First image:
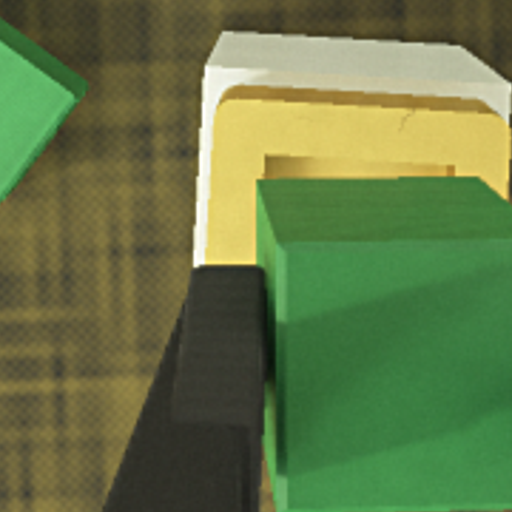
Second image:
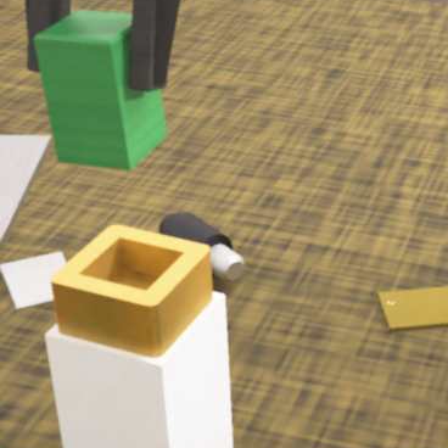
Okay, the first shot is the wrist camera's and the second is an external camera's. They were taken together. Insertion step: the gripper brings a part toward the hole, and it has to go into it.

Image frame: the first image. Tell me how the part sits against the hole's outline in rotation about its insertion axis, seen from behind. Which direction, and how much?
Counterclockwise, 4 degrees

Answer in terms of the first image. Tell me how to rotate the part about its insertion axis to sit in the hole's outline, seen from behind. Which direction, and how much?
Clockwise, 4 degrees

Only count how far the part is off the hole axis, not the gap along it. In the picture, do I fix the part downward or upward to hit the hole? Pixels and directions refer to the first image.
Fix it downward in the picture.

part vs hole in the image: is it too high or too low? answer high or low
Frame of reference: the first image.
high

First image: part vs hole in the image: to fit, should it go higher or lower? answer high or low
low

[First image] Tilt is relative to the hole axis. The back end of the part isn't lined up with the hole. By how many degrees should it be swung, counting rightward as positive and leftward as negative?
-4°
